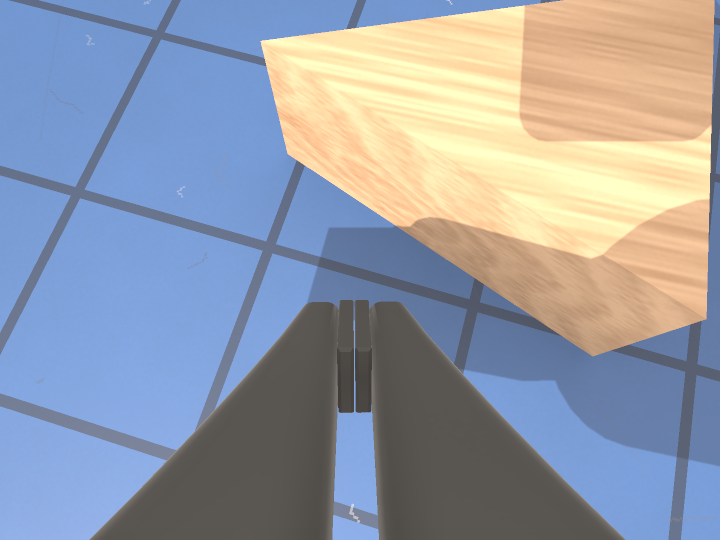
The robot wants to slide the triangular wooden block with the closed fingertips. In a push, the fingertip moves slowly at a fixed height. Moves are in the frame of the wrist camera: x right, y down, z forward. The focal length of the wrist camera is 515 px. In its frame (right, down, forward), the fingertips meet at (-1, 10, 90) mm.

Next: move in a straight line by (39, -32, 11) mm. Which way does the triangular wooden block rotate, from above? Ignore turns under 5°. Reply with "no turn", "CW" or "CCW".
CCW
